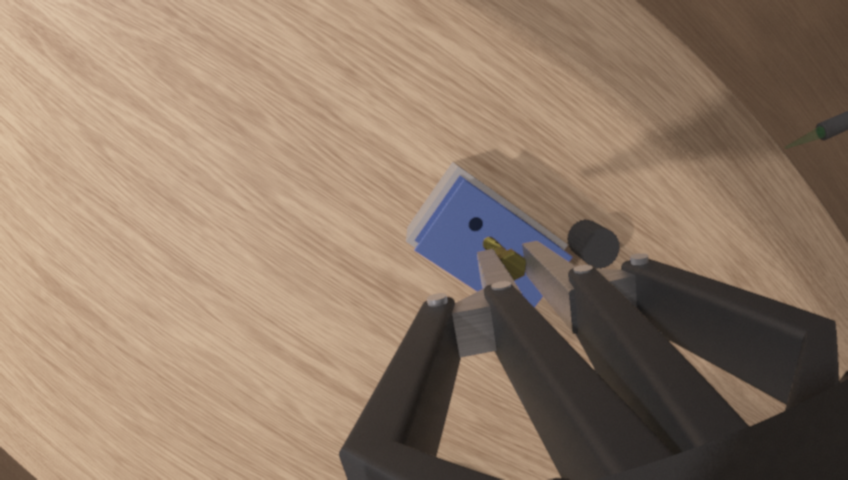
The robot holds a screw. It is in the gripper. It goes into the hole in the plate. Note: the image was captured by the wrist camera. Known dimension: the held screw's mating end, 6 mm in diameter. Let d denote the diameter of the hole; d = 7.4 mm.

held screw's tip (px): (489, 243)
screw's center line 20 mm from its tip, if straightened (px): (497, 256)
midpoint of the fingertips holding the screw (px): (509, 262)
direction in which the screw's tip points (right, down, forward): [-0.09, -0.22, 0.97]
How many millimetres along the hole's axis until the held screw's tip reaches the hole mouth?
Can't tell exactly when looking along the axis: about 32 to 56 mm. A side view would settle it.
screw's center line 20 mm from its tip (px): (501, 256)
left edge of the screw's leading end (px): (482, 243)
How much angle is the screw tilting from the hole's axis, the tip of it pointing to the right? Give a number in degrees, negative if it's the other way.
-4
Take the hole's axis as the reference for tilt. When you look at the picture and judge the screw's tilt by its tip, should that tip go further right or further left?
The tip should go further right.
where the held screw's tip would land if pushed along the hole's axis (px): (476, 224)
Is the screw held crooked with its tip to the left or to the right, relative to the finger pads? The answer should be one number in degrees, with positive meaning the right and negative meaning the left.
-4
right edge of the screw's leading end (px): (496, 243)
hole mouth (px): (476, 224)
